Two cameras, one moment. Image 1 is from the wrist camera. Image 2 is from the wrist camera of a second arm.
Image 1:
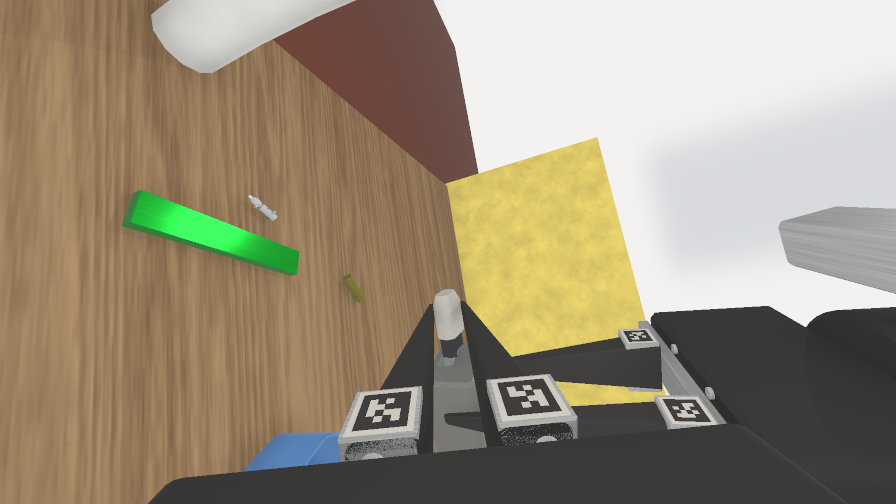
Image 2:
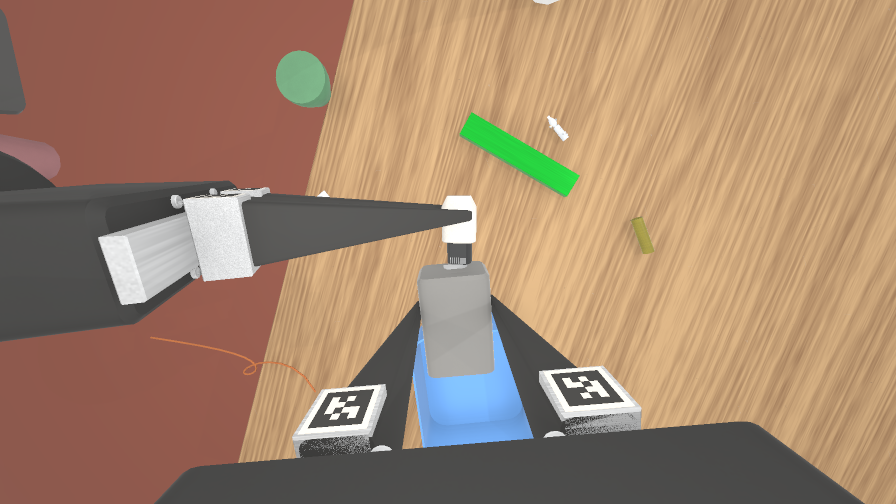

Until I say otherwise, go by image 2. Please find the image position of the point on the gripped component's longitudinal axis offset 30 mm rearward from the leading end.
x=458, y=210
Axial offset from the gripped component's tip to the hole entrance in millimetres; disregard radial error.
3 mm
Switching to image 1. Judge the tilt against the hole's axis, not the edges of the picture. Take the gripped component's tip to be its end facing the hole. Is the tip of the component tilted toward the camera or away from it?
toward
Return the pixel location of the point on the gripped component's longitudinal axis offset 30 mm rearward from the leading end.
x=446, y=305
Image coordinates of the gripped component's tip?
x=454, y=352
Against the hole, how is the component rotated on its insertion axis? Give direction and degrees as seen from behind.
Clockwise 12.5°
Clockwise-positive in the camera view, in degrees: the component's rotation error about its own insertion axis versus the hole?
12.5°
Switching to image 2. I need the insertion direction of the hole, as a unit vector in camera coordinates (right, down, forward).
[0.09, 0.96, 0.25]
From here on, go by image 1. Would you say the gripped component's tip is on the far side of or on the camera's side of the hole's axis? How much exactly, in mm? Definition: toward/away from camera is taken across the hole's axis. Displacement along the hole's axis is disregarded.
Far side, 1 mm
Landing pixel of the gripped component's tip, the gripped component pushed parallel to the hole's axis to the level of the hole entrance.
x=455, y=357
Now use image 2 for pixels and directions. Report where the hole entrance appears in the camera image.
x=455, y=266
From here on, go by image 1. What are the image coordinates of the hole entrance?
x=447, y=359
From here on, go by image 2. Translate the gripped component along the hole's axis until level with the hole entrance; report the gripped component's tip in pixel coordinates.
x=459, y=268
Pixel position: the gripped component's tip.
x=459, y=262
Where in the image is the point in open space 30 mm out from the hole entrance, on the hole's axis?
x=451, y=215
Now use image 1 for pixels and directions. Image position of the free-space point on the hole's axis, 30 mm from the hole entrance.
x=440, y=313
